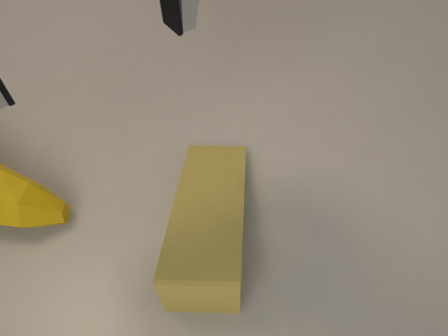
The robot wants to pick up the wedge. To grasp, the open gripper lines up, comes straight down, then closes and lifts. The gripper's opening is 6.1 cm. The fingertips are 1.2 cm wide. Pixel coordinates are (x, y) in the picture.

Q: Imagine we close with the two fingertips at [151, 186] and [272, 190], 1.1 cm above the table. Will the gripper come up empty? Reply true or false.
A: false
